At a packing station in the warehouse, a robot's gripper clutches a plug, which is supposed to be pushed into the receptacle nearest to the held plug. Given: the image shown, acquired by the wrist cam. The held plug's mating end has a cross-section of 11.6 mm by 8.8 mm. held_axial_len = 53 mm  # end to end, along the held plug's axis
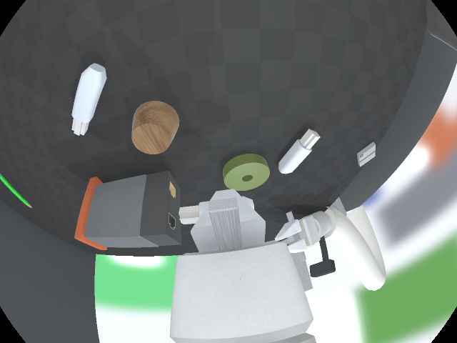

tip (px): (181, 216)
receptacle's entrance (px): (172, 220)
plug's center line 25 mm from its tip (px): (214, 212)
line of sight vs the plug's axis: 73°
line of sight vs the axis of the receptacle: 69°
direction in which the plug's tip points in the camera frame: [-0.99, 0.14, -0.02]
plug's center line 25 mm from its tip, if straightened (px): (214, 211)
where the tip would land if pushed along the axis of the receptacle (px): (170, 217)
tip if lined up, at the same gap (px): (183, 219)

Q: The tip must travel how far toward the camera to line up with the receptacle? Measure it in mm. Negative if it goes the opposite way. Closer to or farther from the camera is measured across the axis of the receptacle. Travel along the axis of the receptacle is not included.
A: -3.0

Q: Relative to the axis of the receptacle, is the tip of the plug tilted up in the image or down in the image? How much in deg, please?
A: 2° up

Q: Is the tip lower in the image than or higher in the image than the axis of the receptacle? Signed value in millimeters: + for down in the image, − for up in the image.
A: -2.6

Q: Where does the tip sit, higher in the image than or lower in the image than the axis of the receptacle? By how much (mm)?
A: 2.6 mm higher

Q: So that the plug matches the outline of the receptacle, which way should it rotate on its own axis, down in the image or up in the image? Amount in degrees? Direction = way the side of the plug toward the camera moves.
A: Hard to tell from this view: somewhere between 7° down and 38° down. A closer look or another angle would help.
